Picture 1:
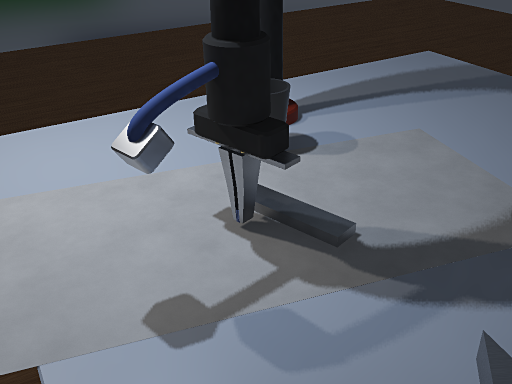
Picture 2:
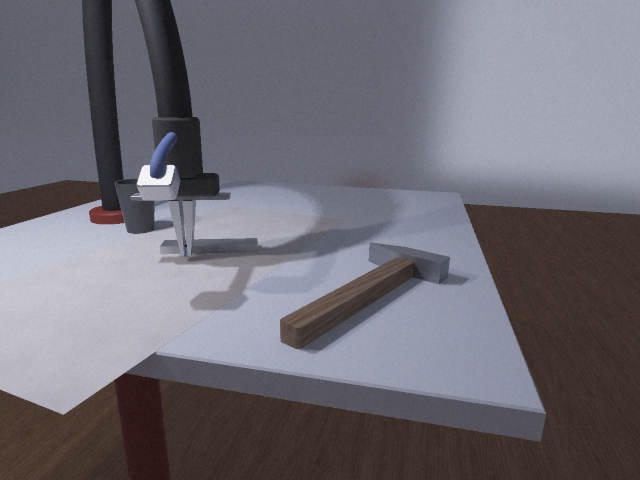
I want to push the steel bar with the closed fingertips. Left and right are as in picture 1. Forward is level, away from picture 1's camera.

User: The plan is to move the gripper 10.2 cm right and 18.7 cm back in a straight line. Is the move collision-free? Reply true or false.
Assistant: true
